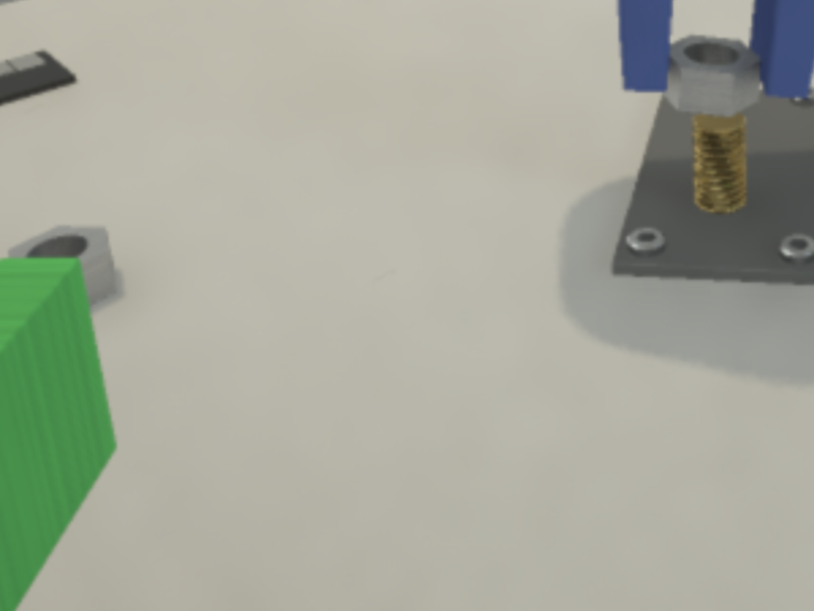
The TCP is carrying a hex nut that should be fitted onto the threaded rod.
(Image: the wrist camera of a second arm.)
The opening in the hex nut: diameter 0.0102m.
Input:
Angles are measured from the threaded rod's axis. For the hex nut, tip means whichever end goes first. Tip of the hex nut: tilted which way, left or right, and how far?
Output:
5.9° to the left
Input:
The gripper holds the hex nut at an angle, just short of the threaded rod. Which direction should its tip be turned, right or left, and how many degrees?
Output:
Right, 5.9 degrees
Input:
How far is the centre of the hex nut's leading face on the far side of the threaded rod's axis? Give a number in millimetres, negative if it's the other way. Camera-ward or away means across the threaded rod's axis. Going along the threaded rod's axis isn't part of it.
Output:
0.2
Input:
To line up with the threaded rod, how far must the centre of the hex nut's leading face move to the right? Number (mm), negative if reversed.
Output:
1.9
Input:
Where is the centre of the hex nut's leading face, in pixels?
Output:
[707, 96]
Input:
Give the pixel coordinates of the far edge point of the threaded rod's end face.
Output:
[718, 106]
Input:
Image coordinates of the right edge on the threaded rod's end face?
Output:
[744, 117]
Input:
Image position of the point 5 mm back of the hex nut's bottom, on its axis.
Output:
[710, 71]
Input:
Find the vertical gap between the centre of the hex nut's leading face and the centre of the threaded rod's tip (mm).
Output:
4.4 mm
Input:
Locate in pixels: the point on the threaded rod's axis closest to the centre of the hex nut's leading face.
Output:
[718, 96]
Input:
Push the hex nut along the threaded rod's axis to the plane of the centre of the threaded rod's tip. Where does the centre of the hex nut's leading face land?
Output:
[708, 117]
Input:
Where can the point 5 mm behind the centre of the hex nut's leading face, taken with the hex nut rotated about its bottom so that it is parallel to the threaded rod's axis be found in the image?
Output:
[707, 71]
